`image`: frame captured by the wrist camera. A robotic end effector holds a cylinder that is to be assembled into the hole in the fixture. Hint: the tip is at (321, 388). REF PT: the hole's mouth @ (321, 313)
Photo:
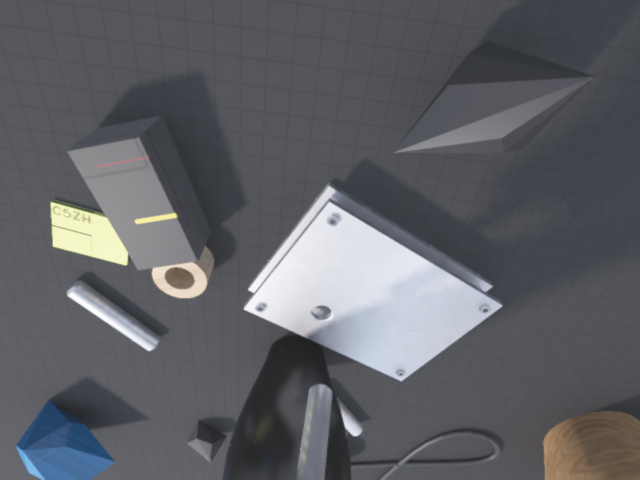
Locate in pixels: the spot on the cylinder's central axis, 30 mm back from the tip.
(311, 470)

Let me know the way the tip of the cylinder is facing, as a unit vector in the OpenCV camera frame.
[0.12, -0.57, 0.81]

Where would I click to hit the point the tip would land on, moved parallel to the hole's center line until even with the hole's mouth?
(321, 323)

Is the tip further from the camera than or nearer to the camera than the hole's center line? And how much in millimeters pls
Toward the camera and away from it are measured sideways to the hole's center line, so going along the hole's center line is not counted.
Further, 6.0 mm

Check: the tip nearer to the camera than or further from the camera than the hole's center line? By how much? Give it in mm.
Further, 6.0 mm

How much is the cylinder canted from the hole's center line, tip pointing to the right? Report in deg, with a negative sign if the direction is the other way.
6

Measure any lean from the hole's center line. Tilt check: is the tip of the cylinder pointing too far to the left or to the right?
right

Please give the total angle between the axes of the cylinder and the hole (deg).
6°
